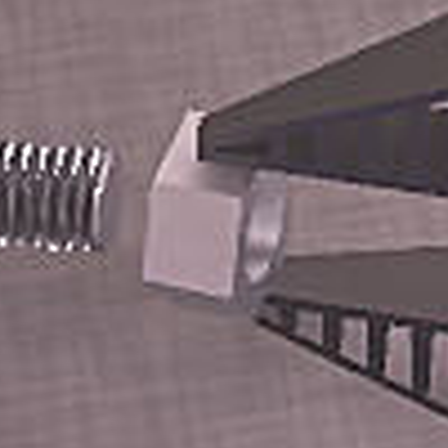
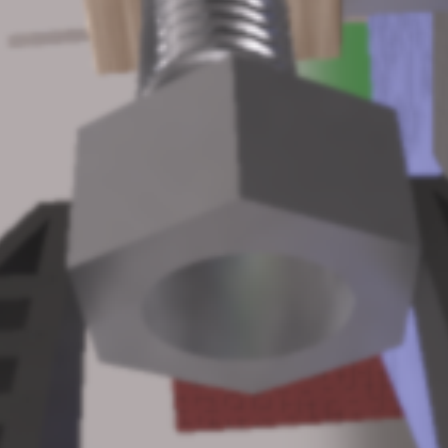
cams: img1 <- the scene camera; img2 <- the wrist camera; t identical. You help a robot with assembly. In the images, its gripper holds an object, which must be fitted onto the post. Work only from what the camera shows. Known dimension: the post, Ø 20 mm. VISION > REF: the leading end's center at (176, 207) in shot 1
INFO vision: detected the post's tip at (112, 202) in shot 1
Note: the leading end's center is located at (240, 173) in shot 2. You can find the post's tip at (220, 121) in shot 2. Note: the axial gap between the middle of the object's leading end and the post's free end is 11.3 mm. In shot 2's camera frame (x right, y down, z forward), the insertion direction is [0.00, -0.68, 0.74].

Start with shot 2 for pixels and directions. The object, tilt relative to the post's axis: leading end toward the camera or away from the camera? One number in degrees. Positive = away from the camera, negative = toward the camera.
-9
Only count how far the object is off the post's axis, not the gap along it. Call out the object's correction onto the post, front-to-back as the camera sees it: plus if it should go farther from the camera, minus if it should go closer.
+2.2 mm
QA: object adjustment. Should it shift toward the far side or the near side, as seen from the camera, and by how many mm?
Far side, 2.2 mm
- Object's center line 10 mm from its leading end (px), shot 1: (228, 218)
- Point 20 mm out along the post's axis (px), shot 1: (220, 212)
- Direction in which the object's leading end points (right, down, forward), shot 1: [-0.91, -0.19, 0.36]
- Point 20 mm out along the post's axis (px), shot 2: (225, 247)
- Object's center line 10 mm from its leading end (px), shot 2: (244, 251)
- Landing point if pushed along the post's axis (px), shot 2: (236, 105)
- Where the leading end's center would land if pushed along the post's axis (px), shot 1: (115, 201)
